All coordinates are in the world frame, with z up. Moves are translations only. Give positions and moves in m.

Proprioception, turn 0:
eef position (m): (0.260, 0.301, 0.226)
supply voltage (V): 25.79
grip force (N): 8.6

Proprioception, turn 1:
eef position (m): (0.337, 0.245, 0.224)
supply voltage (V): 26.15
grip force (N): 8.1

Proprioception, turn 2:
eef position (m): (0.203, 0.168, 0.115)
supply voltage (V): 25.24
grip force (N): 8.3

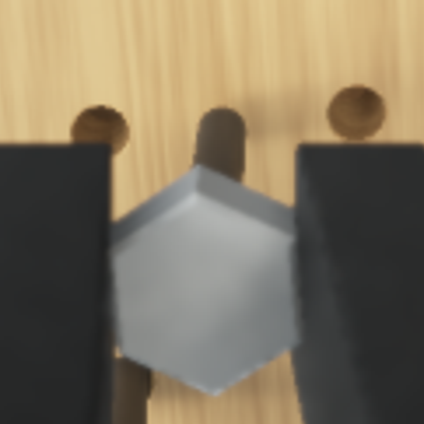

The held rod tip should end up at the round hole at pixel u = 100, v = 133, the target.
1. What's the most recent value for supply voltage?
25.24 V

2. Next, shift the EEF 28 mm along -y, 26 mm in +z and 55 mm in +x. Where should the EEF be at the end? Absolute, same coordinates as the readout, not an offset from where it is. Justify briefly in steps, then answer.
Now at (0.203, 0.168, 0.115)
Move by (0.055, -0.028, 0.026)
x: 0.203 + 0.055 = 0.258
y: 0.168 - 0.028 = 0.140
z: 0.115 + 0.026 = 0.141
Final answer: (0.258, 0.140, 0.141)

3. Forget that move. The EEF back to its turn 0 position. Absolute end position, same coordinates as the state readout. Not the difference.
(0.260, 0.301, 0.226)
